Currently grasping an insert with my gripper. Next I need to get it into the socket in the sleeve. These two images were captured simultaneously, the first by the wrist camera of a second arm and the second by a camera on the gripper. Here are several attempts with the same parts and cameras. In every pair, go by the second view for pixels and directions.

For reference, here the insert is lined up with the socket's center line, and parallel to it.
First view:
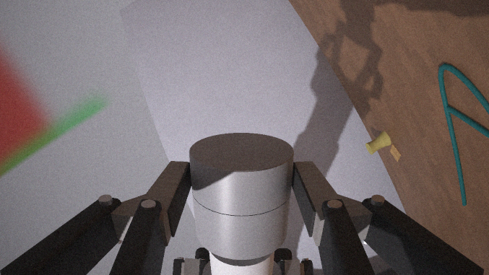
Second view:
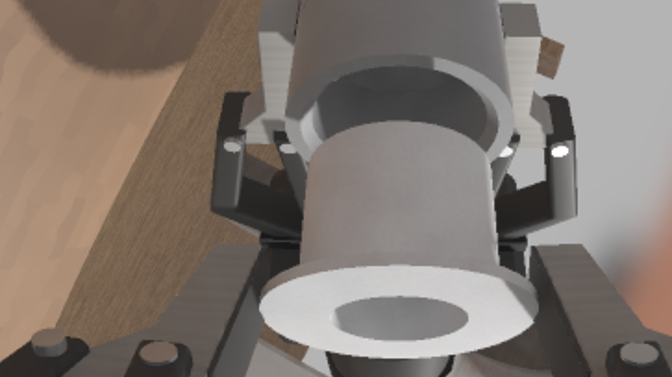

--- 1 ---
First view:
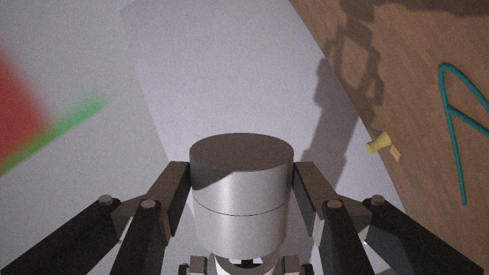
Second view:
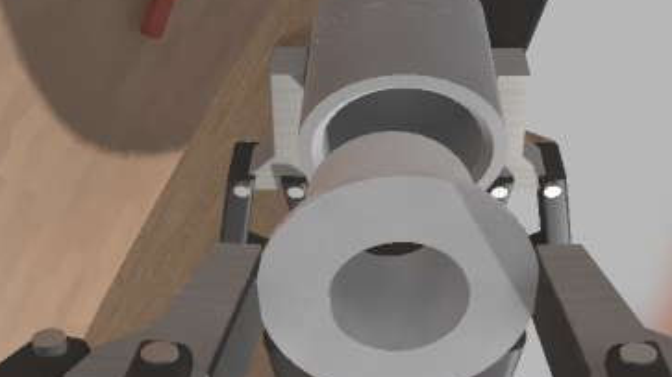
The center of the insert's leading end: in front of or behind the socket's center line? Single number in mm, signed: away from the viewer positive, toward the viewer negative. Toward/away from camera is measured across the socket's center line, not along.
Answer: 0.0

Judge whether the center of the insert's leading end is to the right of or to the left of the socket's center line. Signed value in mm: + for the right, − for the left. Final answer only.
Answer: -2.6
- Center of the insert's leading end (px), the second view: [390, 209]
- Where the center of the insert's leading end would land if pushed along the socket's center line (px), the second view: [390, 155]

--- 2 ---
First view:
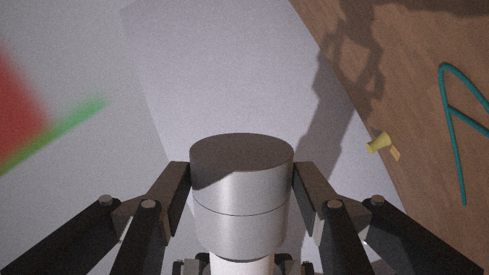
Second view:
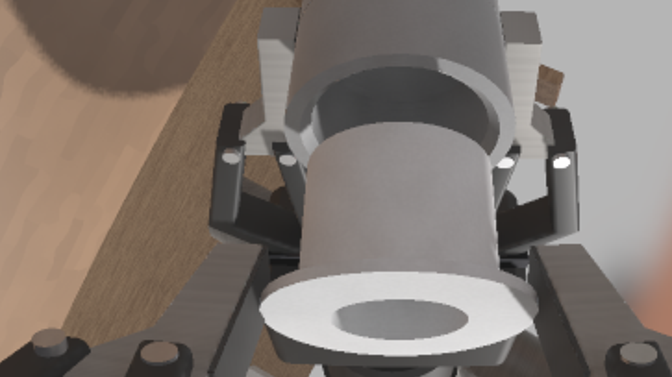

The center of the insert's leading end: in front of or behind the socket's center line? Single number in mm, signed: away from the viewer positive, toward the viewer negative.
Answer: 0.2

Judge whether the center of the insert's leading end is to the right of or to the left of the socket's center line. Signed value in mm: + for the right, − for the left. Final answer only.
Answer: -0.1
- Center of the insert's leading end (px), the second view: [399, 173]
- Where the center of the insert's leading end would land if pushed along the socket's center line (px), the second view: [399, 136]

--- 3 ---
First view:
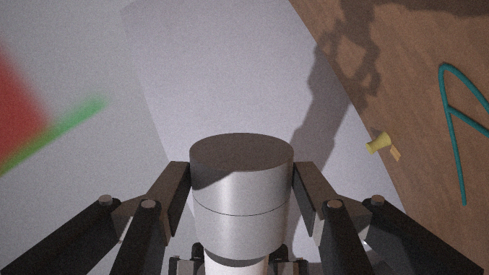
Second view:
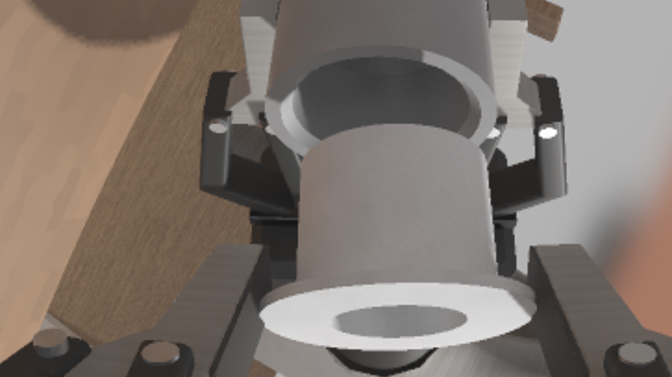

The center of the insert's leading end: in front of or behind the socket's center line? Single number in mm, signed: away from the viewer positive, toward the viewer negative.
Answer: 0.0

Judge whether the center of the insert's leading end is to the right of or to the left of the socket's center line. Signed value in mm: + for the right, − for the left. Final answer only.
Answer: 2.5
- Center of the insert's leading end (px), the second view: [393, 170]
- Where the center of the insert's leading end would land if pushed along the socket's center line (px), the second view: [394, 119]

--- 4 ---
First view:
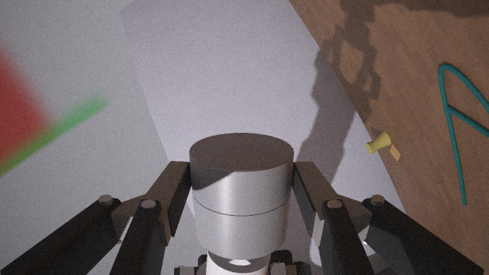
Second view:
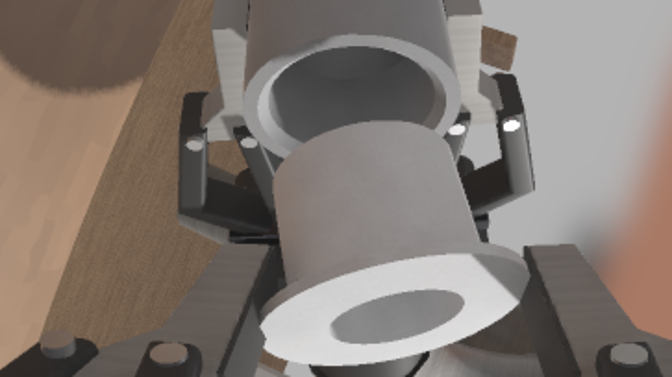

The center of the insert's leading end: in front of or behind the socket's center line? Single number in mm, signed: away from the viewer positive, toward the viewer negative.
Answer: -2.1

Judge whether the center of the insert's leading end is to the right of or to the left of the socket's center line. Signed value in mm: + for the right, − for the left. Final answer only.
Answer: 1.2
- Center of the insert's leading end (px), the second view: [363, 177]
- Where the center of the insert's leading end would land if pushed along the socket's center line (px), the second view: [357, 104]
